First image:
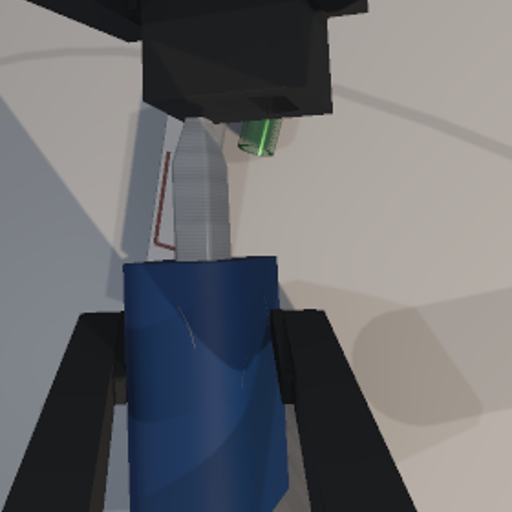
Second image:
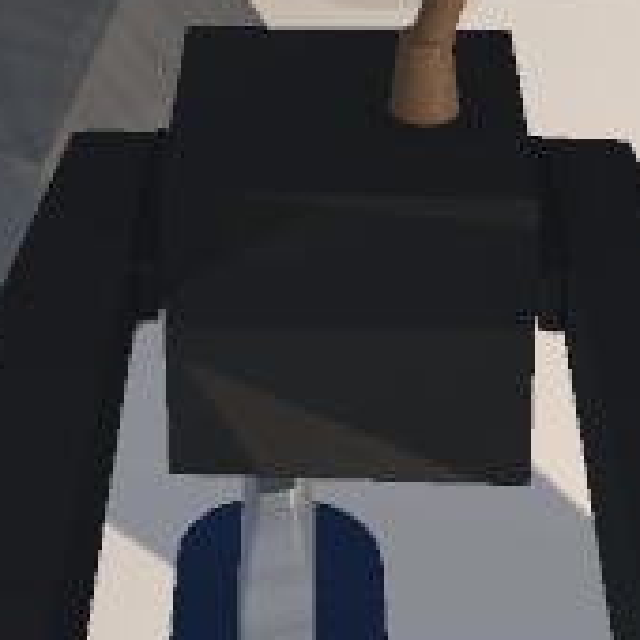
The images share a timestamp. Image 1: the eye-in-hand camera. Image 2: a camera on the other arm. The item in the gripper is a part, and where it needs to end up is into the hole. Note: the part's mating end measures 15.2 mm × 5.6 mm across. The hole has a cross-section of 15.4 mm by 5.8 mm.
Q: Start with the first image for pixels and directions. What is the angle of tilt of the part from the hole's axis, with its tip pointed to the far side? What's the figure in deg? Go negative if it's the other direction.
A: -3

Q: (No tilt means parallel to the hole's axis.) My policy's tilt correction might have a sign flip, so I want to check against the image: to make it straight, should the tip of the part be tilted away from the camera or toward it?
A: The tip should be tilted away from the camera.

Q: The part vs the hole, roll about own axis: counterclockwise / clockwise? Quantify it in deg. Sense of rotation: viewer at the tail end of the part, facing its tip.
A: clockwise, 1 deg

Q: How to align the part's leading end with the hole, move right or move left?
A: right

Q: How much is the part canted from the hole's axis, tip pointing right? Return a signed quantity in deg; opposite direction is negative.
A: 0

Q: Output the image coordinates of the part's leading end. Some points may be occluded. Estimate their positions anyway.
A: [199, 120]

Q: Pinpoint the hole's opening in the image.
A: [275, 104]

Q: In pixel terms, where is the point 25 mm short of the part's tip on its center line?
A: [206, 278]

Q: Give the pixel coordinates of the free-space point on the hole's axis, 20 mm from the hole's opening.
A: [281, 227]

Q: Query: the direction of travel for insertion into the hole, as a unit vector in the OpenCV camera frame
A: [-0.02, -0.98, 0.20]

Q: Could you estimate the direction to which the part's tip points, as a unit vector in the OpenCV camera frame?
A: [-0.03, -0.99, 0.15]

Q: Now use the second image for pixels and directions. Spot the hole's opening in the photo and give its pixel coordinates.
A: [420, 377]

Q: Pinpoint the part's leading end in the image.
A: [277, 459]

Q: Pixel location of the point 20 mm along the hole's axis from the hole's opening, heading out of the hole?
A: [417, 585]

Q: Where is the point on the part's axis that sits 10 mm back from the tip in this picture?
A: [277, 560]

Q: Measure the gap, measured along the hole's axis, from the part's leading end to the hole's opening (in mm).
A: 2.7 mm

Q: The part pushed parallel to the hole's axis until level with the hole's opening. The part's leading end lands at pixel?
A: [276, 429]

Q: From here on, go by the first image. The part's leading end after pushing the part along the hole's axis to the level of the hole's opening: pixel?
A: [199, 103]
